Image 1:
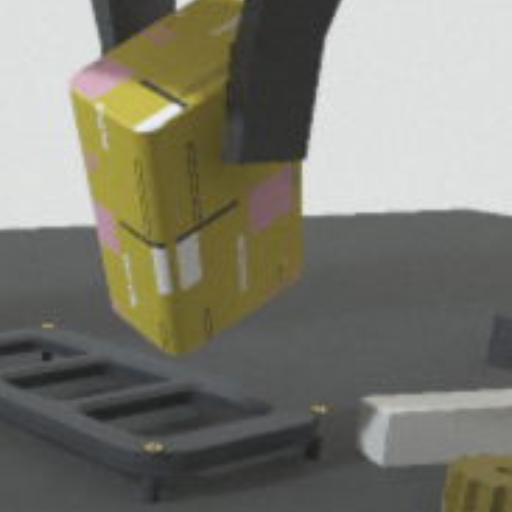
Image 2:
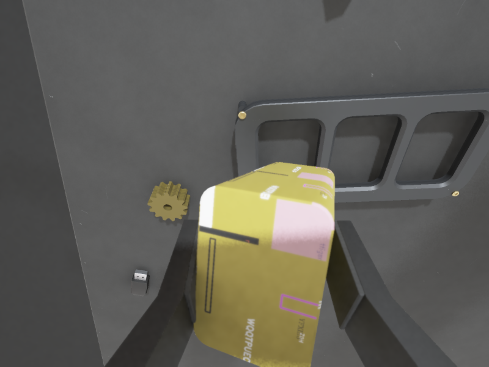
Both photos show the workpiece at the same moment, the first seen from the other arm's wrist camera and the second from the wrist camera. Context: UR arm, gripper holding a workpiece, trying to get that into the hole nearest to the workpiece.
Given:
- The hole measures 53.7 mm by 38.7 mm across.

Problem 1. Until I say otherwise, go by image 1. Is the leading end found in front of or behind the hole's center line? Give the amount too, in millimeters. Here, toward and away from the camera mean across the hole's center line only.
behind, 5.2 mm

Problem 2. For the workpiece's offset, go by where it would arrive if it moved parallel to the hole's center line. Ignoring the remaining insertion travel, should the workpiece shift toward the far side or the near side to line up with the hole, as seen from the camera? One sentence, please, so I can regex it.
It should shift toward the near side.

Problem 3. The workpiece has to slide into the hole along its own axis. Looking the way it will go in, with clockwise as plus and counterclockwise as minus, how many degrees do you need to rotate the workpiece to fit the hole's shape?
-4°

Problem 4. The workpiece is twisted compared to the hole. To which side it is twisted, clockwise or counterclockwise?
Clockwise

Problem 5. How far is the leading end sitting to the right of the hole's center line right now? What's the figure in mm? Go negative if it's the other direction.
6.6

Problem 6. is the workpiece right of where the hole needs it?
yes

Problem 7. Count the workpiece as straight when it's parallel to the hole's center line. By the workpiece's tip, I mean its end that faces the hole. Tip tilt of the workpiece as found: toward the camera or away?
As found, the tip is tilted 33° away from the camera.

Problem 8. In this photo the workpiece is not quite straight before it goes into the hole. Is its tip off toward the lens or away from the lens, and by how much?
Away from the lens, 33°

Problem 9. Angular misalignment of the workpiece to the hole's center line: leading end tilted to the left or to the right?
right

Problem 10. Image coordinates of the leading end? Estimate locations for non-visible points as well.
[205, 289]

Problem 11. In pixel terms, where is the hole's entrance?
[175, 408]

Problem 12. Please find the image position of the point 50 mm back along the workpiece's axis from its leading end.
[191, 152]

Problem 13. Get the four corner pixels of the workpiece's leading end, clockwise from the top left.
[108, 304], [231, 223], [307, 273], [177, 361]

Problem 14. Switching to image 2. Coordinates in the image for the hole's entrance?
[288, 160]

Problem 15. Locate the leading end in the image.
[295, 210]

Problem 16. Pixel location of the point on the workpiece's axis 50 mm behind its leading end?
[275, 244]

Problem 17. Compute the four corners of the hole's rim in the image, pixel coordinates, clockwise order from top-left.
[257, 124], [323, 120], [313, 190], [259, 192]

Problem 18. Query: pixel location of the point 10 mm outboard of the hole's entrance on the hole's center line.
[290, 169]

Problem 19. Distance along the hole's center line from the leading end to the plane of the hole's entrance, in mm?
37.3 mm

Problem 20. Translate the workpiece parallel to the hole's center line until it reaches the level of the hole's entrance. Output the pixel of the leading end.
[286, 171]

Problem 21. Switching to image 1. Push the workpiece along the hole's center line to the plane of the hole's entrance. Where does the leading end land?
[196, 404]

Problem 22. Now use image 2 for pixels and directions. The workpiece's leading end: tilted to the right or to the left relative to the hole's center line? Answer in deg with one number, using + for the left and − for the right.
-11

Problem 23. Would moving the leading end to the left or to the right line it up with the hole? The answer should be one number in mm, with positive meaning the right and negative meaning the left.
2.6

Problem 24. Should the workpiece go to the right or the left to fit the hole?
It should go to the right.
